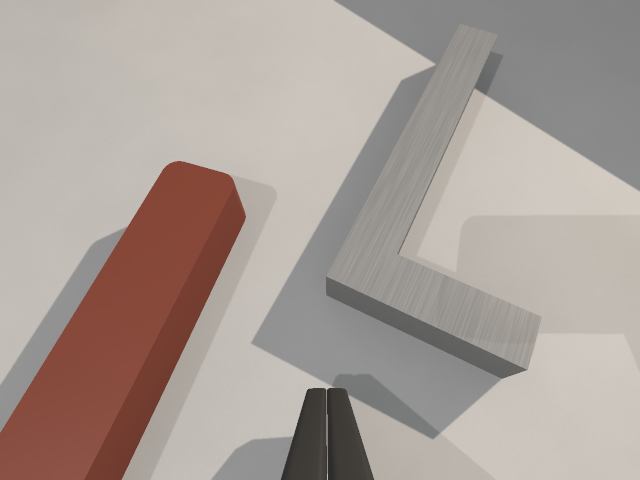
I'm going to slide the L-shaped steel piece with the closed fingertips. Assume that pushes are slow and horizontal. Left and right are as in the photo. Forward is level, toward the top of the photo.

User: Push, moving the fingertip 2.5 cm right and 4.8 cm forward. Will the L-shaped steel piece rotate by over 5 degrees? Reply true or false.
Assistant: false
